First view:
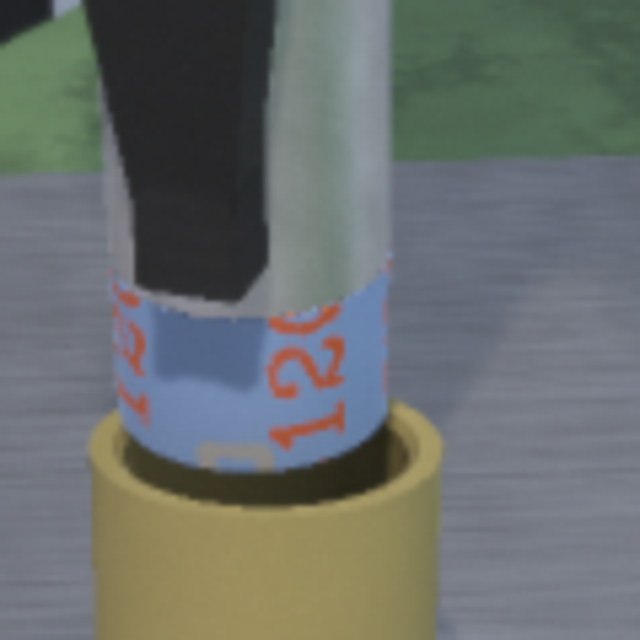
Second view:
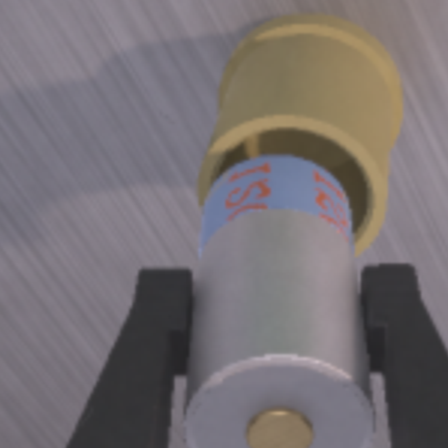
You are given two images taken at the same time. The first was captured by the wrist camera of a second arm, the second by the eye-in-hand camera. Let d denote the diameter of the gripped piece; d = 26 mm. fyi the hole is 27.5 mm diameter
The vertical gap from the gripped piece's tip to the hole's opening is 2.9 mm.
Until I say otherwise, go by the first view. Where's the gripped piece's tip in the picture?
(253, 404)
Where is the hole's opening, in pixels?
(266, 444)
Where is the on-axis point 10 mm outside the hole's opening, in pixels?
(266, 345)
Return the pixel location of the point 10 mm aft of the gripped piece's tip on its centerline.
(250, 311)
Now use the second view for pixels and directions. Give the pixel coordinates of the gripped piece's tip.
(276, 217)
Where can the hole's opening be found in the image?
(290, 199)
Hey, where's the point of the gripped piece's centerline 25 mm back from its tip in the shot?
(277, 309)
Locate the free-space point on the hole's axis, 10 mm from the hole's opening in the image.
(284, 232)
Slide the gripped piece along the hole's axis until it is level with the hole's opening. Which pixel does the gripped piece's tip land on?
(278, 208)
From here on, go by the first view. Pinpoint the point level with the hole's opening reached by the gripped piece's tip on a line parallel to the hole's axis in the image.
(253, 432)
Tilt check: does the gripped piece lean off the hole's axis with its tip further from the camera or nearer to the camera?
Further
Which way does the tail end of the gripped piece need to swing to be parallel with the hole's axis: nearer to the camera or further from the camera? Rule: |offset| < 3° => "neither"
Further
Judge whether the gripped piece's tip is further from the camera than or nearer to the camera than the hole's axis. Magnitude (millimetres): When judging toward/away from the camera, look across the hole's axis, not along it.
Further, 2.8 mm
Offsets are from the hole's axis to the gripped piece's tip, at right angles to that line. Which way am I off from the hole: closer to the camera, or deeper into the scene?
Deeper into the scene.
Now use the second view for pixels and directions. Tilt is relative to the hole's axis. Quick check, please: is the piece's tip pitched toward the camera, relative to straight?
No
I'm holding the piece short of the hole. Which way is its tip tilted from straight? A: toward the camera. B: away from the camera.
B
